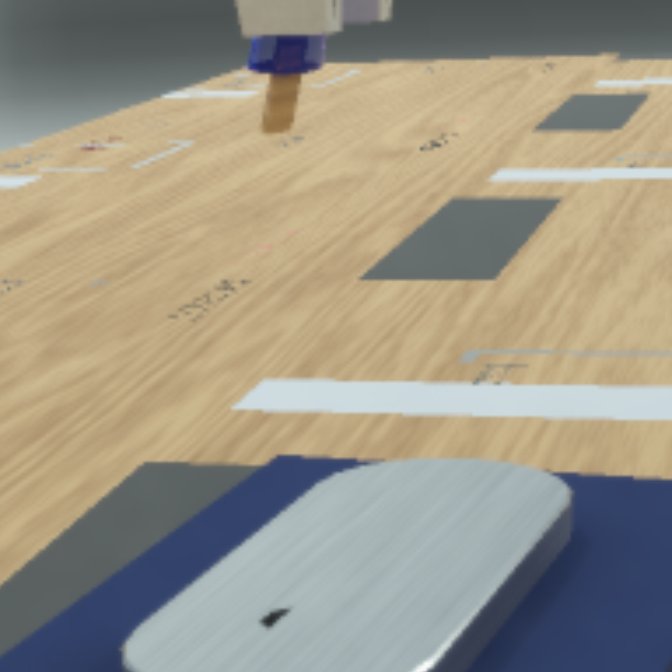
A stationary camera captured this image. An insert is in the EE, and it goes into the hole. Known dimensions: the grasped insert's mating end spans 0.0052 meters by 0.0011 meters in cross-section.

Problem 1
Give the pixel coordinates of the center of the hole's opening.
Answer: (273, 617)
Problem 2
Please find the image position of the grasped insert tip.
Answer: (273, 131)
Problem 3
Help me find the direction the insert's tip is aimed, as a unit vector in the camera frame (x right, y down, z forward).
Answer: [-0.15, 0.92, 0.35]
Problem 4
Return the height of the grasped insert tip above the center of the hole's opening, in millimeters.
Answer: 48.6
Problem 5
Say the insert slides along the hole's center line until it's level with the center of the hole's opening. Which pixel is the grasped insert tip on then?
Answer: (292, 616)
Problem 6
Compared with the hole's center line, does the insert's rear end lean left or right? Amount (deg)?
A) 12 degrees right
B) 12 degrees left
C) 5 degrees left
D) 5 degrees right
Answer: A
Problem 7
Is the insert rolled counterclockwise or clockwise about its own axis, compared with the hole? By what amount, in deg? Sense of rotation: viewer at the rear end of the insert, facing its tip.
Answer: Unclear from this view: probably between 31 degrees clockwise and 1 degree clockwise. I'd look again from closer, or from another side.
